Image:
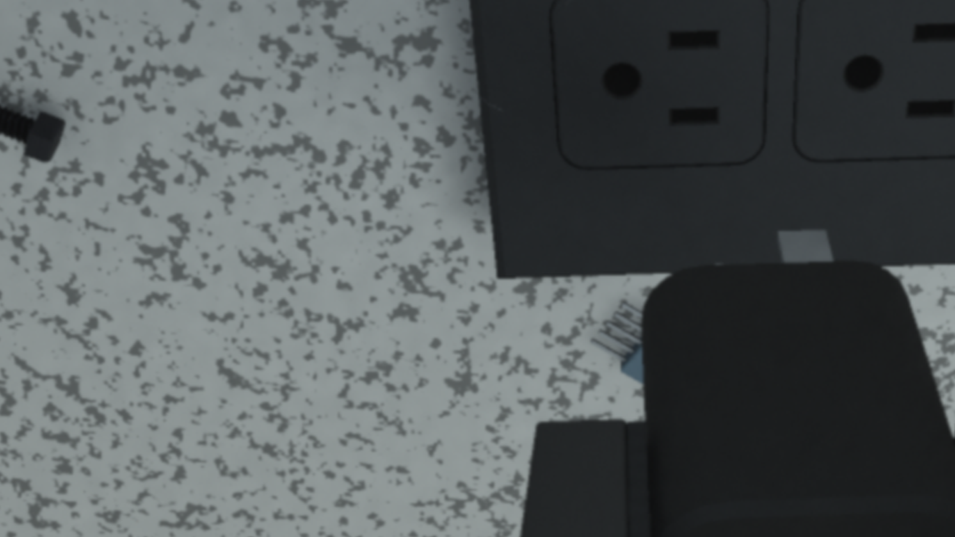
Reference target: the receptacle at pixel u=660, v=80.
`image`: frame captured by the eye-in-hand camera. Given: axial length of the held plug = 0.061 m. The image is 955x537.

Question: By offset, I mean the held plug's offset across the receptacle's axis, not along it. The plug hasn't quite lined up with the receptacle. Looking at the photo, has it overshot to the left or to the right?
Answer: It has overshot to the right.

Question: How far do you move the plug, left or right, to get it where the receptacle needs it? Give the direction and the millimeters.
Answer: 11 mm left

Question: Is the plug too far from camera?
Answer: Yes
